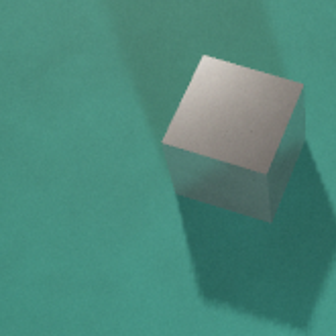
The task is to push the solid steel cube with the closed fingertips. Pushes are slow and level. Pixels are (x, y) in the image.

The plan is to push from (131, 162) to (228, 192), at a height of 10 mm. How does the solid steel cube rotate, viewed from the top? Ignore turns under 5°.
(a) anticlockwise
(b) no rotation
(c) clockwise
a
